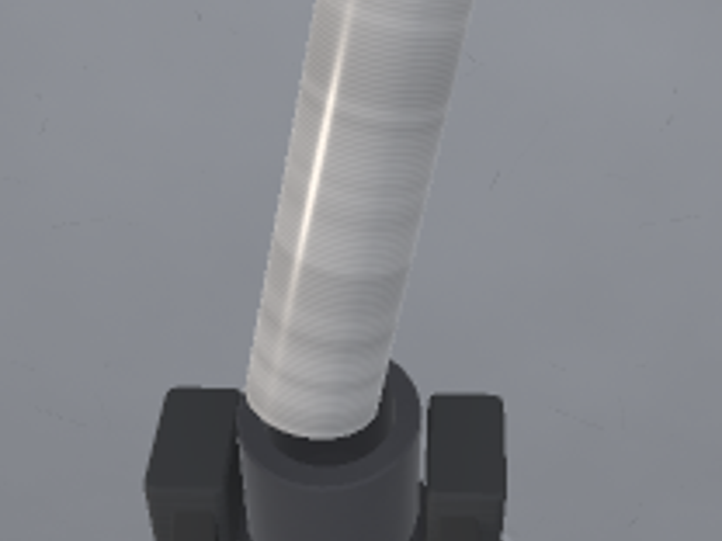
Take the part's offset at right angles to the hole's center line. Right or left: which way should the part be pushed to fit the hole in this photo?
It should be pushed to the right.
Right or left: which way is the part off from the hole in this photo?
It's off to the left.
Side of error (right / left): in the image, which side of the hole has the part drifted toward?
Left
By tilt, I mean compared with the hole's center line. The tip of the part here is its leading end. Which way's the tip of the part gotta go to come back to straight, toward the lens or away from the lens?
Away
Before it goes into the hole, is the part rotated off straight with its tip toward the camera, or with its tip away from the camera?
It's rotated with its tip toward the camera.
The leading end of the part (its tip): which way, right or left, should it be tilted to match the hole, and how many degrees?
Right, 11.9°
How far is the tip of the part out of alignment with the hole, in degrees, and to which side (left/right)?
11.9 degrees, left
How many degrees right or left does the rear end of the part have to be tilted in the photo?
11.9° left.
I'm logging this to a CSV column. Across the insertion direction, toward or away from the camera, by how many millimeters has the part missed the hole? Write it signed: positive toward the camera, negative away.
1.3
